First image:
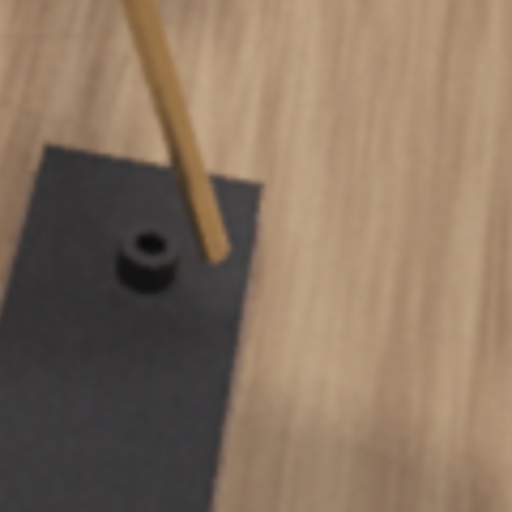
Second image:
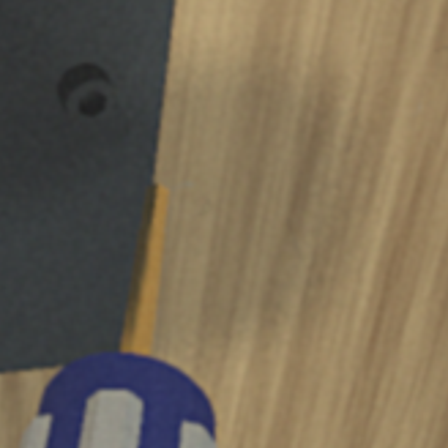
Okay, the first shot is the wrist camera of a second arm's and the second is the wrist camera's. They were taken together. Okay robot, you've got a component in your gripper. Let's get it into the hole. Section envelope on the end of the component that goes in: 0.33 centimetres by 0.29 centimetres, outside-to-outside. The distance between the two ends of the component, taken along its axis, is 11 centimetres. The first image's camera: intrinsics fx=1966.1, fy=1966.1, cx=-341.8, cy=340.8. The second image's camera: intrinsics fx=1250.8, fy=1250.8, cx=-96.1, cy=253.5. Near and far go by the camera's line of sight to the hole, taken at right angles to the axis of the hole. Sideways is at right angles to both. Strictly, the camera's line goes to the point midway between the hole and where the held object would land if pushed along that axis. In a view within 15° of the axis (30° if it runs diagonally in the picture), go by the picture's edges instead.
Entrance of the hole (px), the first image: [151, 243]
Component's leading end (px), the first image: [214, 253]
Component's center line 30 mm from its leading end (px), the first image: [150, 42]
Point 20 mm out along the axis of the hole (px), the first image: [179, 118]
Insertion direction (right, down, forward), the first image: [0.04, 0.64, 0.76]
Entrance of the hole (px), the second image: [92, 104]
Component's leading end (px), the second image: [157, 193]
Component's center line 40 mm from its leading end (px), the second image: [130, 391]
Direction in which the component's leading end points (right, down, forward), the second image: [0.23, -0.56, 0.80]
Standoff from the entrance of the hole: 9 mm
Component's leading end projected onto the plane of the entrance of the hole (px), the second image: [136, 156]
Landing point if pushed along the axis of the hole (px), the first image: [199, 309]

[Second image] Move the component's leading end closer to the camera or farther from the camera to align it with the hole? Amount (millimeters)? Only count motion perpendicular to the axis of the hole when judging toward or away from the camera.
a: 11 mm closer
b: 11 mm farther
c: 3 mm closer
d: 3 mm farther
a

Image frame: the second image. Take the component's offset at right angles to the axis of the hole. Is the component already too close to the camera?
No

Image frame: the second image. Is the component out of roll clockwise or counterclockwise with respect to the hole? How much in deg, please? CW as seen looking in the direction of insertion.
Can't tell exactly from this view: somewhere between 24° clockwise and 7° counterclockwise. I'd look again from closer, or from another side.

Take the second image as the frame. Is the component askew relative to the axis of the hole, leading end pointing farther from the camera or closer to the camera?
Farther
